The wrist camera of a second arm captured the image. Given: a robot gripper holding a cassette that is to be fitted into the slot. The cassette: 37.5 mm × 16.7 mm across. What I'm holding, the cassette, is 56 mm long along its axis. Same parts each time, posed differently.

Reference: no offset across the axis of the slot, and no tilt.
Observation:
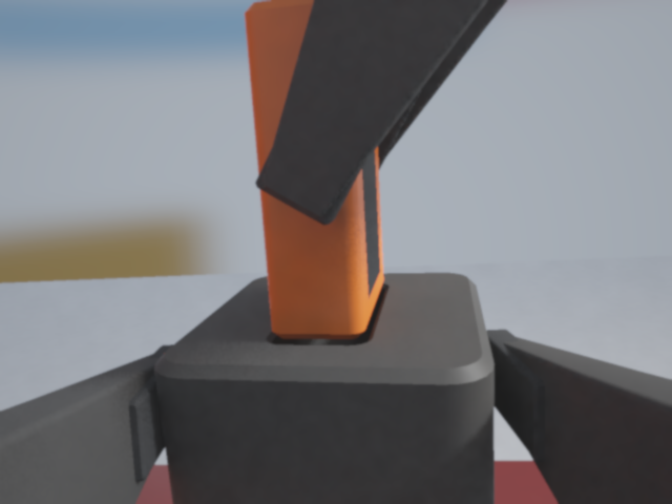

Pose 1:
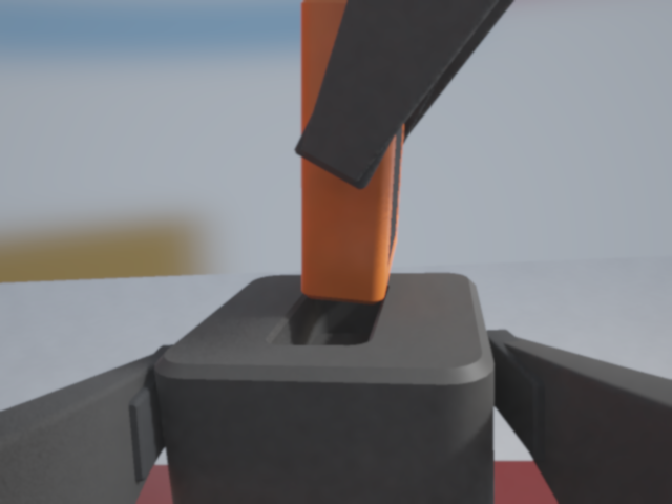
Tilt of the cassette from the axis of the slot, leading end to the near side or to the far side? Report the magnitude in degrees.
far side, 10 degrees
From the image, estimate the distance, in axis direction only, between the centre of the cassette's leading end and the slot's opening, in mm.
5.0 mm

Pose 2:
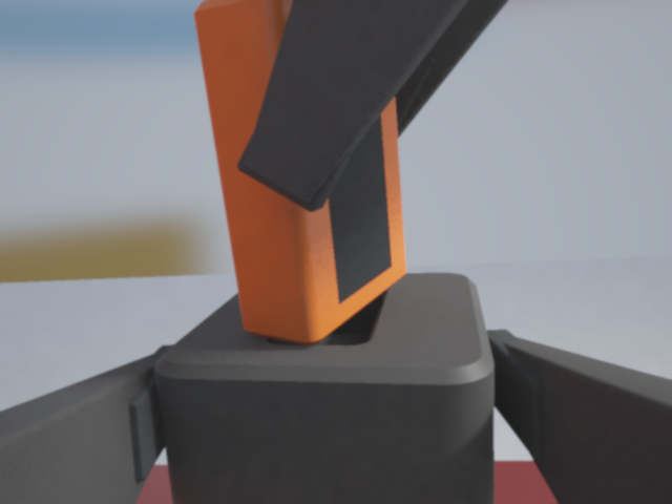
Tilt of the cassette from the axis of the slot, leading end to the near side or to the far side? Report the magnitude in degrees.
far side, 5 degrees
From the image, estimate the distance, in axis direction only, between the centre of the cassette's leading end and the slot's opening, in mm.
1.9 mm

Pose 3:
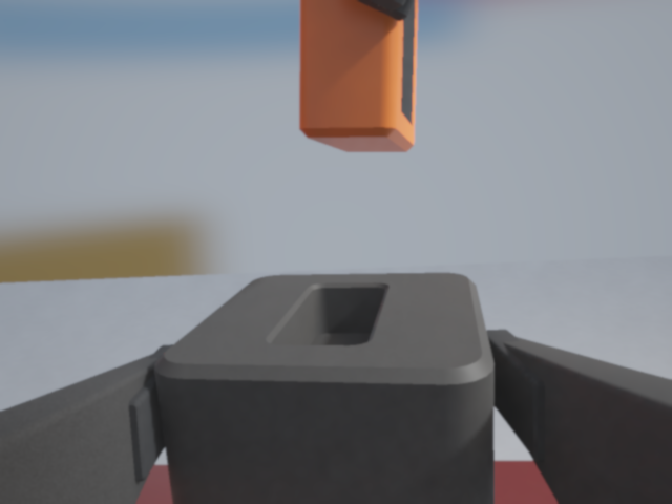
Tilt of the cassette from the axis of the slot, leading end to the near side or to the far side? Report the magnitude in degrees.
near side, 6 degrees
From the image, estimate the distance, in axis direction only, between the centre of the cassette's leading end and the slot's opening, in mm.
32.2 mm

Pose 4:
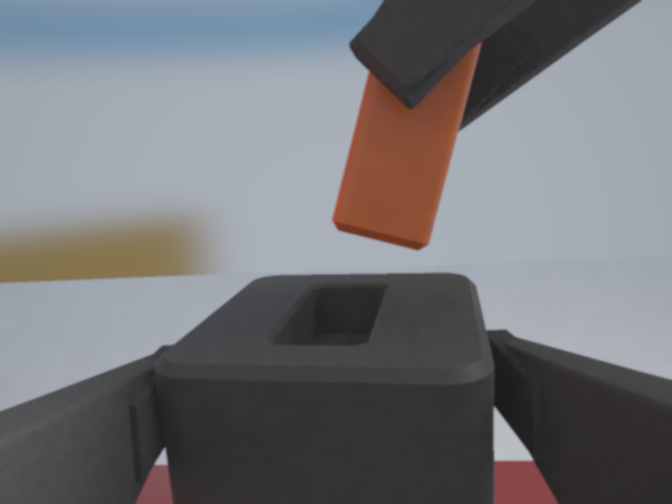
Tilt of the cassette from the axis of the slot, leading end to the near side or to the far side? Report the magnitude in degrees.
near side, 9 degrees
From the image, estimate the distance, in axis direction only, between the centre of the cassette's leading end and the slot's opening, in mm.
14.7 mm

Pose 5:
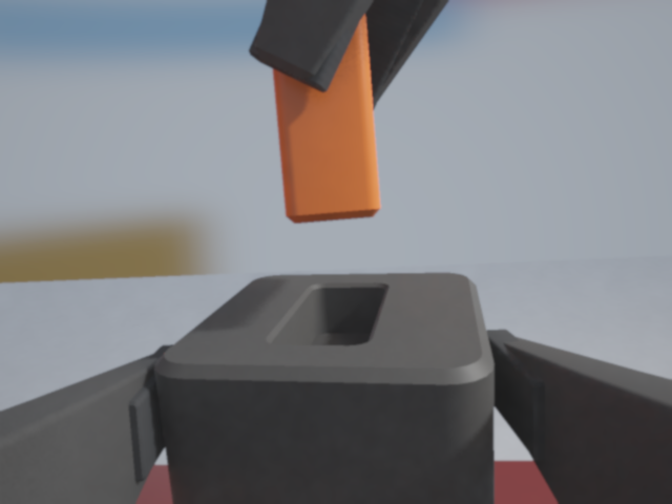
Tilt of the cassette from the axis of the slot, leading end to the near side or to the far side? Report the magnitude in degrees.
near side, 8 degrees
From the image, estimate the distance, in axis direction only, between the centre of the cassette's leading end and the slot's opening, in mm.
17.8 mm

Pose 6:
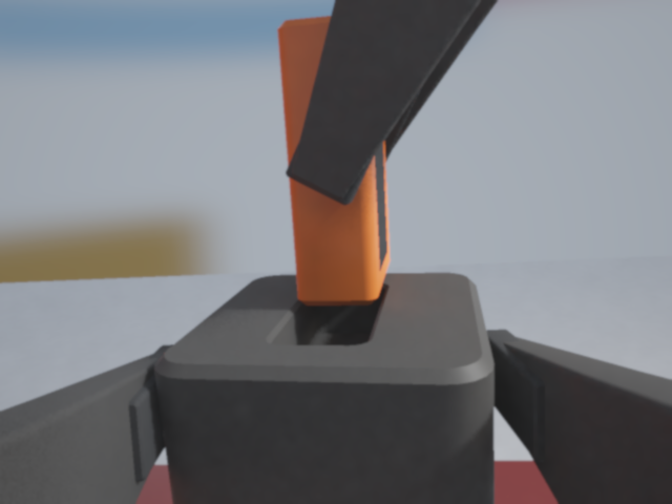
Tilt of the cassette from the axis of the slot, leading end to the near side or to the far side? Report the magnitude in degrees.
0 degrees
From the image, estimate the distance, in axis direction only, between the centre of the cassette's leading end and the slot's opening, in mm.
0.6 mm
